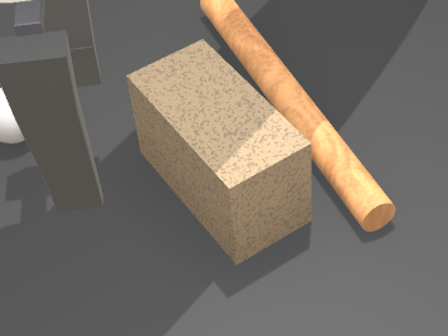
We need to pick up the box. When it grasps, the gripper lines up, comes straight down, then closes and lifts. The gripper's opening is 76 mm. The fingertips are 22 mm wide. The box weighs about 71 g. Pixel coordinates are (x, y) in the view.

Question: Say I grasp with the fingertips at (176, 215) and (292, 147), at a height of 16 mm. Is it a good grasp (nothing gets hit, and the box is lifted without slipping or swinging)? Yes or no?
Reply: Yes
